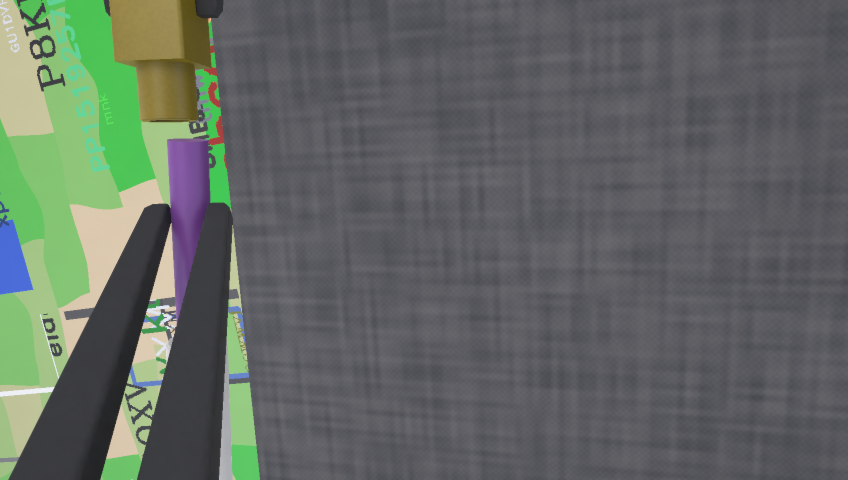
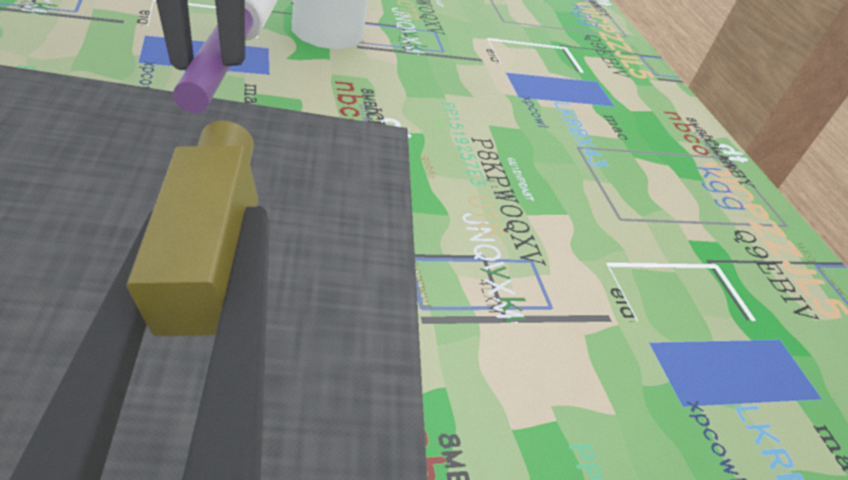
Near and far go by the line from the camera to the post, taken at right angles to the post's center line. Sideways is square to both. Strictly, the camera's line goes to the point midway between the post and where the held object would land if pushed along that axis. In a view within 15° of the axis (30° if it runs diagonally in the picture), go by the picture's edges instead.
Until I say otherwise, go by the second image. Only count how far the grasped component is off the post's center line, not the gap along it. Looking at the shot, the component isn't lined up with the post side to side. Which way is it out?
Right
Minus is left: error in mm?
12.0 mm
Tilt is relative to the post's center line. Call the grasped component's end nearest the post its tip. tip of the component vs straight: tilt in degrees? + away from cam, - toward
-3°
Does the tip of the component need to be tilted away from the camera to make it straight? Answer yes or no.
yes
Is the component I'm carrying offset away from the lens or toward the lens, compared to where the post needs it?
It's offset away from the lens.
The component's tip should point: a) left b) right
b
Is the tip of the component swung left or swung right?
It's swung left.
